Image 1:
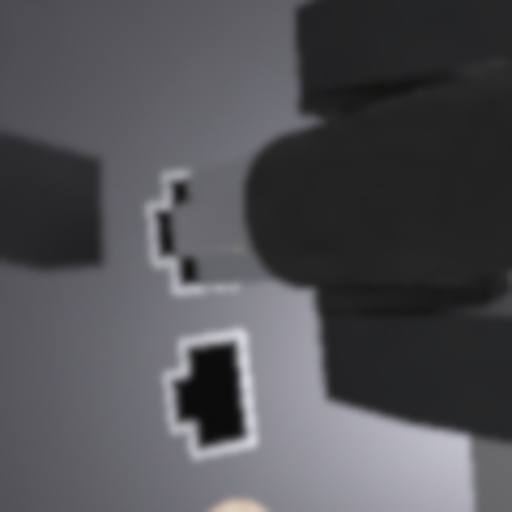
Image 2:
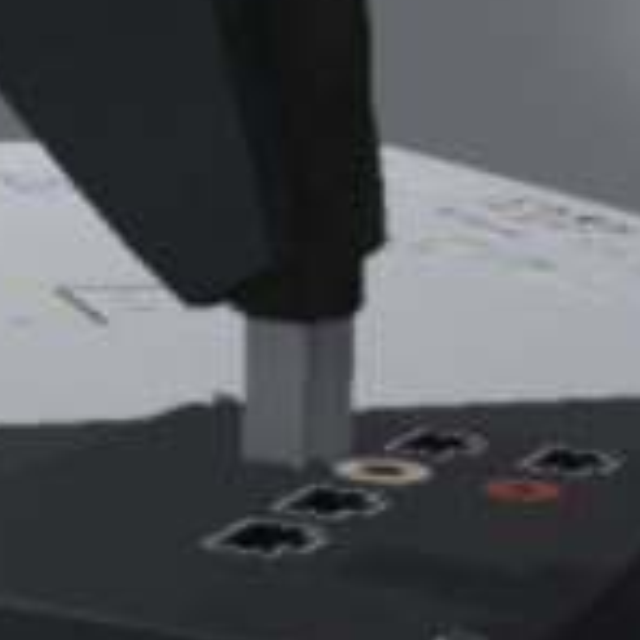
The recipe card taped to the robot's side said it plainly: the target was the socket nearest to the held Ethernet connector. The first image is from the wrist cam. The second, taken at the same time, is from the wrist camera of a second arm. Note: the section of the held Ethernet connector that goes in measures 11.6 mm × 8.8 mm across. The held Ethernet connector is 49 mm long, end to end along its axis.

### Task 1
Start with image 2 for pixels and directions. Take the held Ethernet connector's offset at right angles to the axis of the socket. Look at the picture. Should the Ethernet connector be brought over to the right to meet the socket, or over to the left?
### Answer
left

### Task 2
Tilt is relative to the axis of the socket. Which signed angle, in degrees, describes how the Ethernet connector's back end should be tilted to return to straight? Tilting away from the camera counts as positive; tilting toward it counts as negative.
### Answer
+2°

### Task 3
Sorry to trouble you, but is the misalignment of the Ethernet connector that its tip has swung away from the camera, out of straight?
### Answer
Yes

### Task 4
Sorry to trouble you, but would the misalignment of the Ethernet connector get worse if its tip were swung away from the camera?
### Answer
Yes

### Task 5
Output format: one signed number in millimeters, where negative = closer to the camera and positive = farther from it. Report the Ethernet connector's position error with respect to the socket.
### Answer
-1.2

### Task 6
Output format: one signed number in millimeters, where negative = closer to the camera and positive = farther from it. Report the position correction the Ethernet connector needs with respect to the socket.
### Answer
1.2
